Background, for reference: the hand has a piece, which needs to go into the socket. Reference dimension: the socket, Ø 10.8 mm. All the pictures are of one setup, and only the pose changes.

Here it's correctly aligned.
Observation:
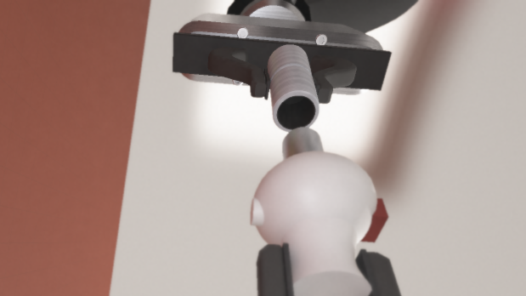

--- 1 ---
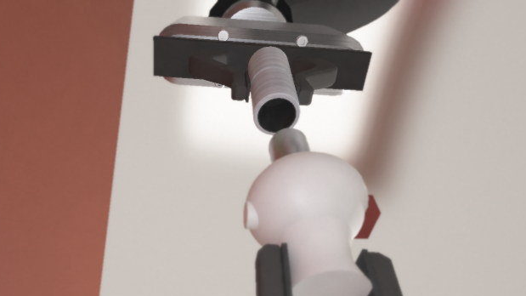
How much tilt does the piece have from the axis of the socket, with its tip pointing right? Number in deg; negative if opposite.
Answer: -2.5
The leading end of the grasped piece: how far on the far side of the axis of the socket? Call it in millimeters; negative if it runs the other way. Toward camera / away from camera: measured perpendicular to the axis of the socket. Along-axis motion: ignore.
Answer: +0.8
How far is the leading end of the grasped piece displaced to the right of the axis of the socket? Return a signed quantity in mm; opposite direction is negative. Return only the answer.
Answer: +1.4
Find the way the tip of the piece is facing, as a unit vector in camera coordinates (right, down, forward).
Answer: [-0.03, -0.74, 0.68]
